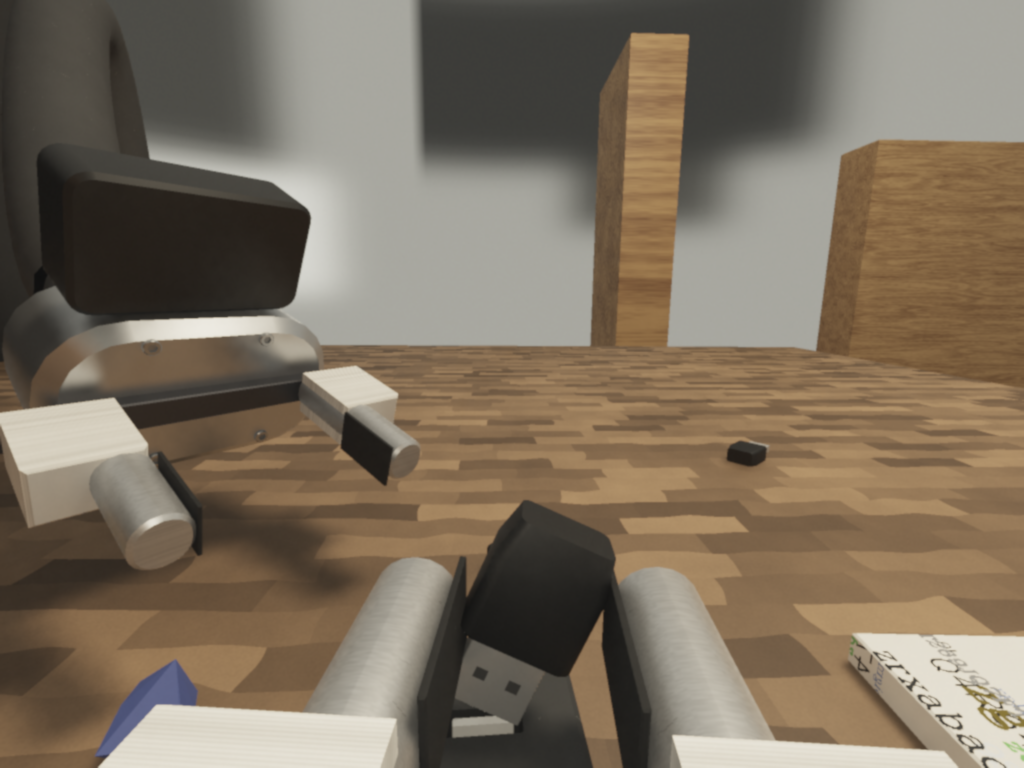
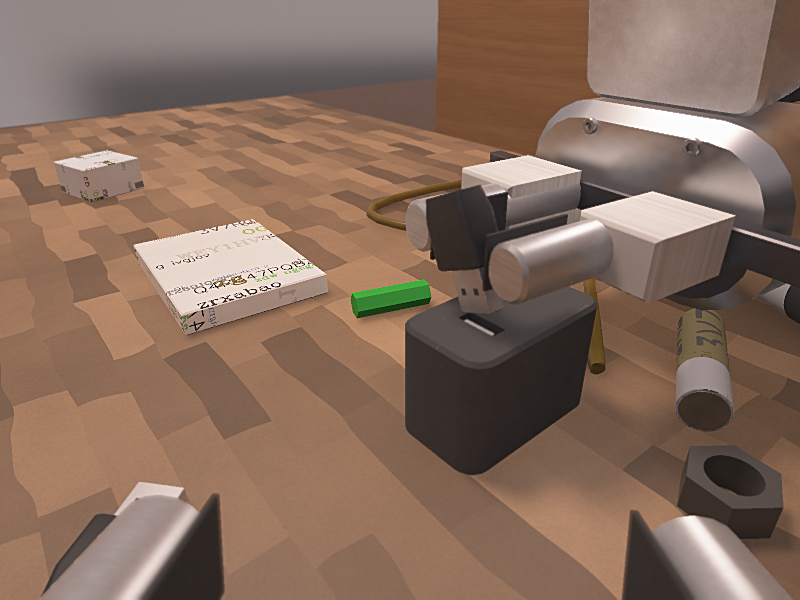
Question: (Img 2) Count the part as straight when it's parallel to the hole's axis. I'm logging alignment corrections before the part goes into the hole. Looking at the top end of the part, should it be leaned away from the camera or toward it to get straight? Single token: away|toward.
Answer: toward
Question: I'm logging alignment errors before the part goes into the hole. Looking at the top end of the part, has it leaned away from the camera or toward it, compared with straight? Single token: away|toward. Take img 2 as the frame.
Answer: away
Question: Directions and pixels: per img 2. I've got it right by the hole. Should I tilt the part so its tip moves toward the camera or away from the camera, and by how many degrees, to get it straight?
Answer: Tip away from the camera, 16°
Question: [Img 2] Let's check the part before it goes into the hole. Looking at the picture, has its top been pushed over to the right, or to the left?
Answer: Left
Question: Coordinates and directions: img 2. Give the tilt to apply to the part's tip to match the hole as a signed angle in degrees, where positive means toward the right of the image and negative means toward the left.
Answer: -18°
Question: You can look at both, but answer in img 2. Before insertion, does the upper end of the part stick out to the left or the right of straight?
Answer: left
